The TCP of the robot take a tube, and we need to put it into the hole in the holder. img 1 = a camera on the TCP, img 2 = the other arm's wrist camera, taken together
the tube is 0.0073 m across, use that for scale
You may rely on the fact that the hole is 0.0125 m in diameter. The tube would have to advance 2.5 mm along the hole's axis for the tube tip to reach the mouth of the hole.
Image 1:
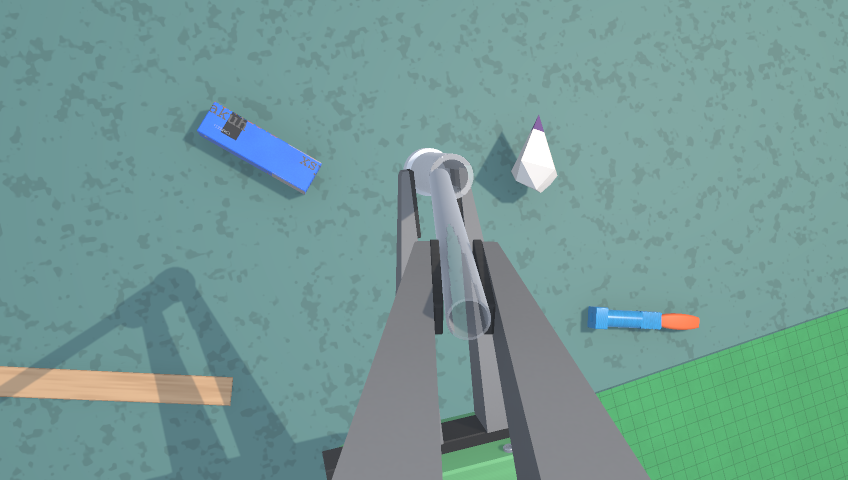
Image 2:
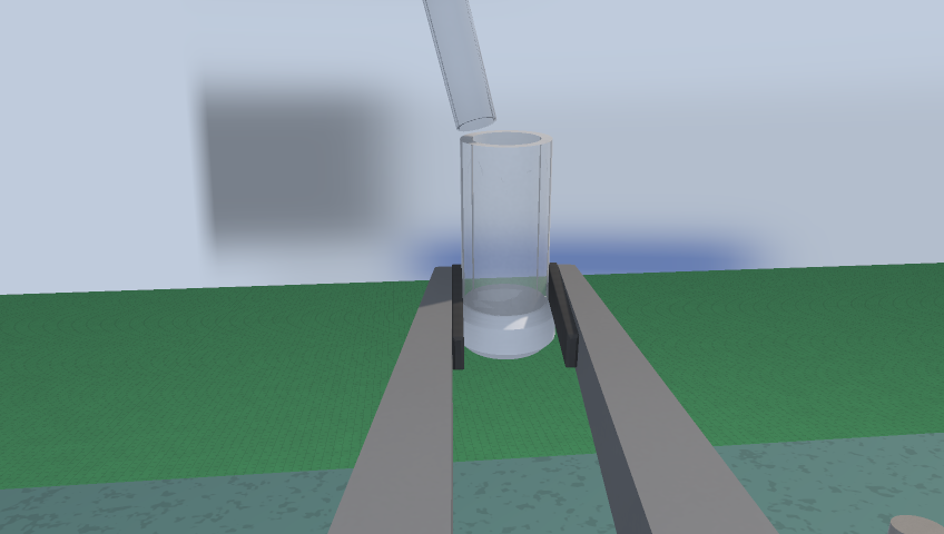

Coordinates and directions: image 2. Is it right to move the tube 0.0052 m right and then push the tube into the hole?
Not yet. Tilt the tube's tail end 13 degrees right and 6 degrees away from the camera, pivoting on its tip. Then make that move, and guide it straight in.
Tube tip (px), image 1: [439, 178]
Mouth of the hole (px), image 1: [451, 176]
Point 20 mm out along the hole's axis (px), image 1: [468, 180]
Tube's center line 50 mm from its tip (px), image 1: [446, 210]
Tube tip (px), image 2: [476, 124]
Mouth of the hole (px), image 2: [506, 138]
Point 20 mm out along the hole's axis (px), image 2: [507, 19]
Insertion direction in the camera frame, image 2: [0.01, 0.94, 0.35]
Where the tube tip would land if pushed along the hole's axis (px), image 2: [476, 138]
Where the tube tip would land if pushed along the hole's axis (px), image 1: [437, 178]

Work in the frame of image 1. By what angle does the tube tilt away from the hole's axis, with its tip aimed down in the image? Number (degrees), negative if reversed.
-9
